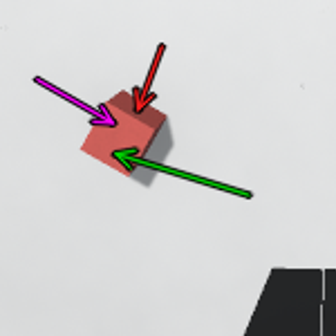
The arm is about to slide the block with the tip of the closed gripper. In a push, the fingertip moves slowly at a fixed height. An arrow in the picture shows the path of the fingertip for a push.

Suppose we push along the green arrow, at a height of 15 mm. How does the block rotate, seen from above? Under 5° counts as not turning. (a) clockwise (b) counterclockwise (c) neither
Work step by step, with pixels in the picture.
The push goes from (249, 195) to (115, 153).
In the picture, it goes mostly left.
The center of mass is at (125, 132).
The push's line passes below the center of mass.
Pushing left, below the center of mass, turns it clockwise.
Answer: a
